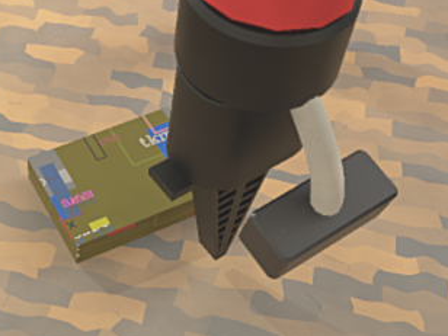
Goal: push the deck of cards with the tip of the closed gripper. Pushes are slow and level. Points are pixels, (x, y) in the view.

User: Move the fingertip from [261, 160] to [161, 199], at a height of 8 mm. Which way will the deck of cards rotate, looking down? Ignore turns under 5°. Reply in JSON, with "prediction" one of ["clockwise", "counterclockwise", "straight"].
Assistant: {"prediction": "clockwise"}
